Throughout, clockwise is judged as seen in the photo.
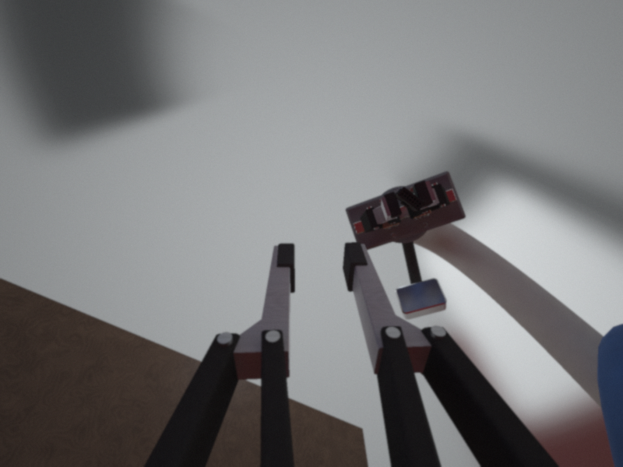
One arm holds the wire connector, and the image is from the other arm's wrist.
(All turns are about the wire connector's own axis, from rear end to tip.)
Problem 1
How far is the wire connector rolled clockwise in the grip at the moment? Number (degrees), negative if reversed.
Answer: -31

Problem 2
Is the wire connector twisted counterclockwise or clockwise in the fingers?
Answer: Counterclockwise
